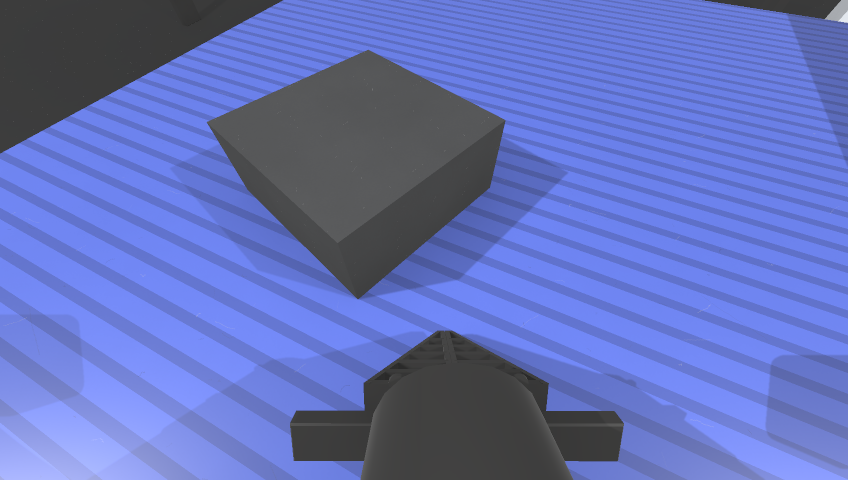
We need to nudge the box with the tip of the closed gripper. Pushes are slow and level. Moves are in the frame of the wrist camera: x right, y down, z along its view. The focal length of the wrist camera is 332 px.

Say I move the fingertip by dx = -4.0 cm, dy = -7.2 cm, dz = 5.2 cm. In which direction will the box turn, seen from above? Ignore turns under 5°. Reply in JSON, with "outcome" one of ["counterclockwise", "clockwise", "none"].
{"outcome": "none"}

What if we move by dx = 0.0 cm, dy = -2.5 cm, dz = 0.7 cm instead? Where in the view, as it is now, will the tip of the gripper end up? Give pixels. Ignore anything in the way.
(443, 284)

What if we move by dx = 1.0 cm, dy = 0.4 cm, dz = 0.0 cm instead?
(465, 350)

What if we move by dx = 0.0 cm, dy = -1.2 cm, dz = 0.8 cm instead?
(443, 311)

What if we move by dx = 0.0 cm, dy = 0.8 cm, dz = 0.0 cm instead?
(444, 358)

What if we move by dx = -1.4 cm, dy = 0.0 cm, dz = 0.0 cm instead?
(415, 340)
